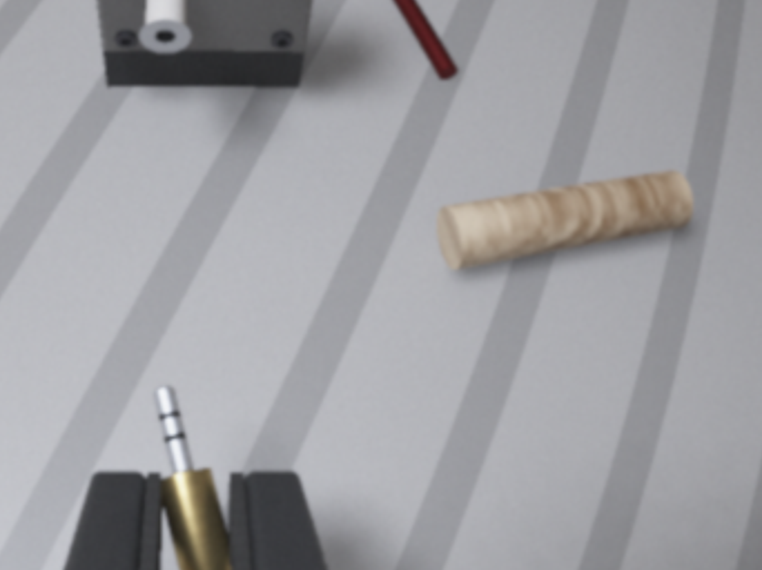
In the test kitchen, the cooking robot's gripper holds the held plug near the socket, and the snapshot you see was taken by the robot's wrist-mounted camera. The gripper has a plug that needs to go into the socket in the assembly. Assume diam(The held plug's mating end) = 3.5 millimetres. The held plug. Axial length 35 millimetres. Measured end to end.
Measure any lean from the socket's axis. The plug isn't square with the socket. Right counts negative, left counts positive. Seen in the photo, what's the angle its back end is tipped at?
-14°
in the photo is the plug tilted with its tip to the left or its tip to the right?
left
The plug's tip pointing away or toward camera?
toward
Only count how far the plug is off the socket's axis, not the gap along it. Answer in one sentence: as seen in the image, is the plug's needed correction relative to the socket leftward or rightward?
Its needed correction is leftward.
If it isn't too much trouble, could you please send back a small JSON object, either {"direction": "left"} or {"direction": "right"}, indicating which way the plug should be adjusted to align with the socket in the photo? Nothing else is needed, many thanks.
{"direction": "left"}
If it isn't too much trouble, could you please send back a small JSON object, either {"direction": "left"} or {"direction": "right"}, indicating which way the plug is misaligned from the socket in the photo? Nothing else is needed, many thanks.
{"direction": "right"}
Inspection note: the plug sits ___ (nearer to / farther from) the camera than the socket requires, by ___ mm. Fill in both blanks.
Farther from, 2.3 mm
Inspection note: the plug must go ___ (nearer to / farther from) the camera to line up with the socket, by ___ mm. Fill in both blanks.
Nearer to, 2.3 mm
